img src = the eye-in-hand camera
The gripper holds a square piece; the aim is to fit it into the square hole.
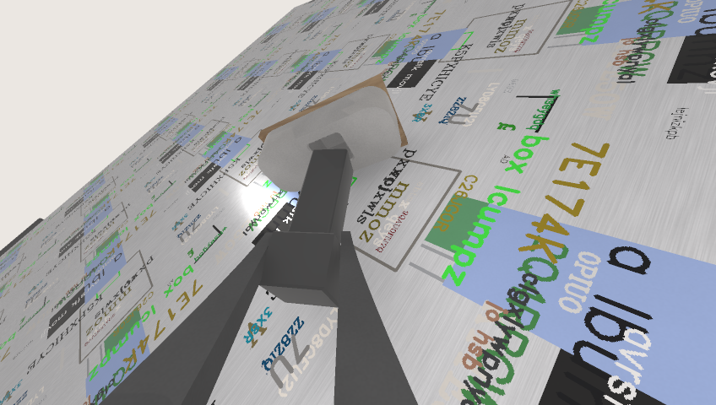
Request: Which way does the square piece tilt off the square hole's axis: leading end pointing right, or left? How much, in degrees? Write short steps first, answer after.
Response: Leading end at (334, 160)
50 mm back along its center line: (315, 239)
If it were straight, that would be at (329, 232)
The difference has a component of 13.6 px left
At about 2.19 px/mm, that's 13.6 / 2.19 = 6.2 mm
Its tail end leans asin(6.2 / 50) = 7° that way, so its leading end points right
So: 7 degrees right

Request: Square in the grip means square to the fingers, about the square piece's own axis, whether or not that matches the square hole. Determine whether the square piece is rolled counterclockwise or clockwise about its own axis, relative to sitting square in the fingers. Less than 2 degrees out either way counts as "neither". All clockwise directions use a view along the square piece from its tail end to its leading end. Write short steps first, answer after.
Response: Across its leading end, its midline runs from (319, 160) to (349, 160)
Square in the fingers, that would run from (318, 158) to (349, 162)
So it's rolled about 12° counterclockwise
So: Counterclockwise

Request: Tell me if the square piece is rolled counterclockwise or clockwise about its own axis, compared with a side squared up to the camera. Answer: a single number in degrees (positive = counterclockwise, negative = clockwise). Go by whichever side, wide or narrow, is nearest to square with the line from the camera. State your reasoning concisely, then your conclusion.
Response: Across its leading end, its midline runs from (319, 160) to (349, 160)
Square to the camera, that would run from (318, 156) to (349, 164)
So it's rolled about 23° counterclockwise
So: 23

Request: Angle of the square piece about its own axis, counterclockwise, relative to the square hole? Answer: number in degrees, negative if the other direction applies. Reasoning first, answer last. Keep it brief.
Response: Across its leading end, its midline runs from (319, 160) to (349, 160)
Matched to the square hole, that would run from (321, 163) to (347, 157)
So it's rolled about 16° clockwise
So: -16

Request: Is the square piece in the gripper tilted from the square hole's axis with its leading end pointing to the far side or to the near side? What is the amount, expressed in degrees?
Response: 9 degrees to the near side

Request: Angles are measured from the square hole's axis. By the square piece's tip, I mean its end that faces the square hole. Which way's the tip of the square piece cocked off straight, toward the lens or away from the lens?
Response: Toward
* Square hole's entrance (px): (331, 152)
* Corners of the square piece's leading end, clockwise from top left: (314, 149), (345, 148), (352, 170), (323, 170)
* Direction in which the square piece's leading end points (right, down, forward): [0.13, -0.83, 0.55]
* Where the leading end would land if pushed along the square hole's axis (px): (334, 152)
